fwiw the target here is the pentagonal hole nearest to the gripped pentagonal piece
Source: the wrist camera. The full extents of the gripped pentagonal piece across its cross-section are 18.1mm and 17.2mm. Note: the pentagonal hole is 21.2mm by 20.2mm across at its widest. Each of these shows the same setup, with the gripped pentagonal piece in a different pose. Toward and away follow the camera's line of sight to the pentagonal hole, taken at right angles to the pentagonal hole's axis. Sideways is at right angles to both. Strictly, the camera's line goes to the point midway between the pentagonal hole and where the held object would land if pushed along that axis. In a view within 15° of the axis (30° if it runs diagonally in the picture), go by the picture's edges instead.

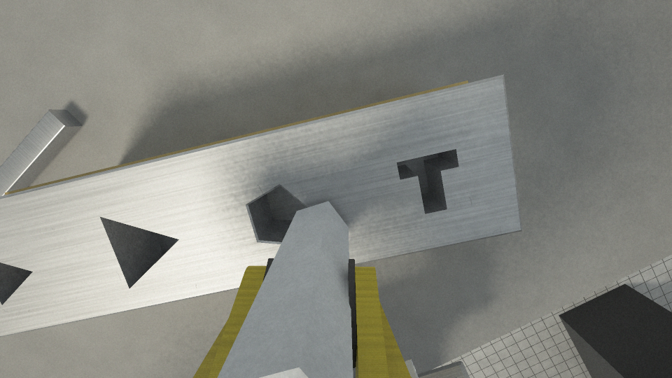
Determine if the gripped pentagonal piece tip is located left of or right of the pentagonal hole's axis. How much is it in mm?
right, 14 mm
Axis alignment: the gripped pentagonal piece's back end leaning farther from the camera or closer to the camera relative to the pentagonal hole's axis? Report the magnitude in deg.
farther, 0.2°
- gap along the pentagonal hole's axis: 2 mm

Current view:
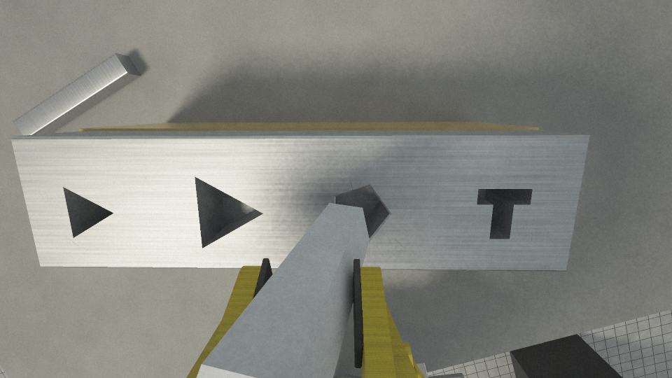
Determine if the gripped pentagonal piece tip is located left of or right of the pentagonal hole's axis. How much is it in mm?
left, 6 mm
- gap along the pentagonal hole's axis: 13 mm
